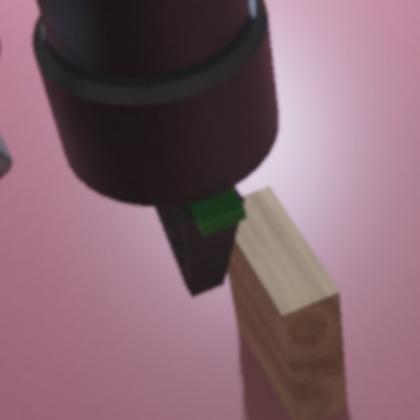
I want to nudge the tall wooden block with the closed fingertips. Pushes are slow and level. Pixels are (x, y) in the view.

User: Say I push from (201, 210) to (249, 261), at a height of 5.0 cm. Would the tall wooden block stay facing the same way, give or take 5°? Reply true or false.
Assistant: true
